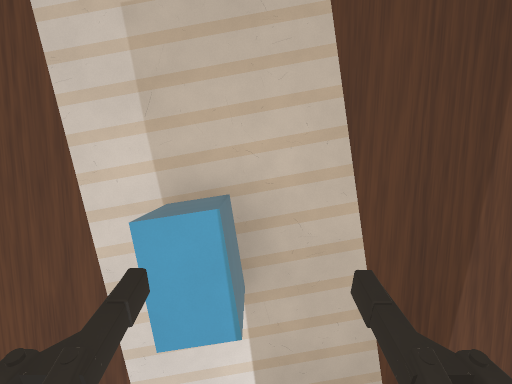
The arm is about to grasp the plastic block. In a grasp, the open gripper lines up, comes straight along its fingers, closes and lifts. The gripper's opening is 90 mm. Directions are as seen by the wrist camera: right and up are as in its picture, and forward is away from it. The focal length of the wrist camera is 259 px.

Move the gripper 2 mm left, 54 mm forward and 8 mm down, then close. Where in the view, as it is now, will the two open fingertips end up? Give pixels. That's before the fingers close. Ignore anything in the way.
(180, 264) and (318, 265)

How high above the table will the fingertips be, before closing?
33 mm

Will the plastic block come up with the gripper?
No
